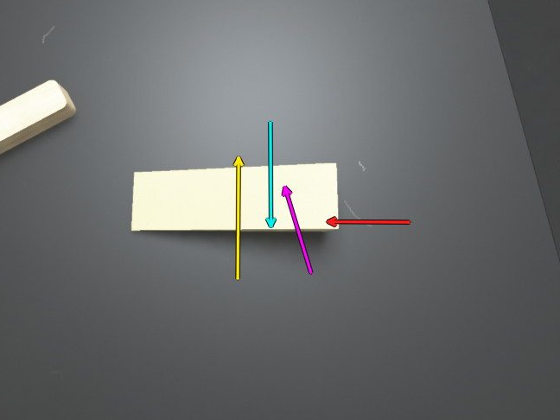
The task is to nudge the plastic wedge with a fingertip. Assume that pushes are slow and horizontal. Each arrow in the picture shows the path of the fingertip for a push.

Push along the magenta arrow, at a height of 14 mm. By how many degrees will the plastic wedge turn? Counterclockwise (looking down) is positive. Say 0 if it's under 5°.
26
